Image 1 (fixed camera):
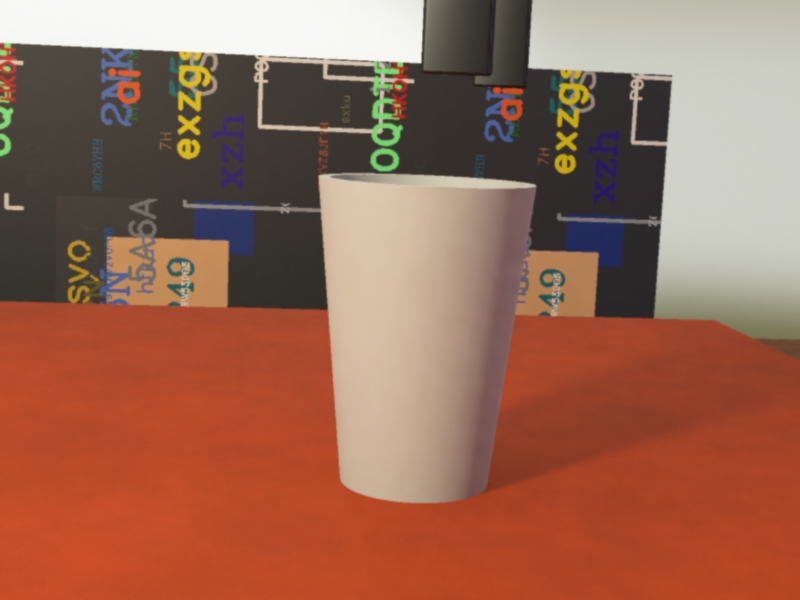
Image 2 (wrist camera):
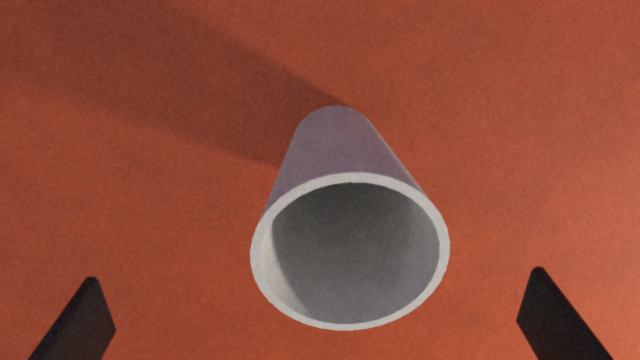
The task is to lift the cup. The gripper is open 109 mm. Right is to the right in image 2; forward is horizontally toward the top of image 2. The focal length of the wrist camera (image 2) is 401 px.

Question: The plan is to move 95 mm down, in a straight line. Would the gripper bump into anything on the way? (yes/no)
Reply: no

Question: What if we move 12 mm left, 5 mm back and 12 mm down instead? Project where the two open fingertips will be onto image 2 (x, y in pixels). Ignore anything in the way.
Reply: (91, 287) and (459, 278)

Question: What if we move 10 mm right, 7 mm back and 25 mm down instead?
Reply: (179, 262) and (512, 254)

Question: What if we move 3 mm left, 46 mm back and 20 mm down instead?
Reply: (157, 356) and (459, 349)
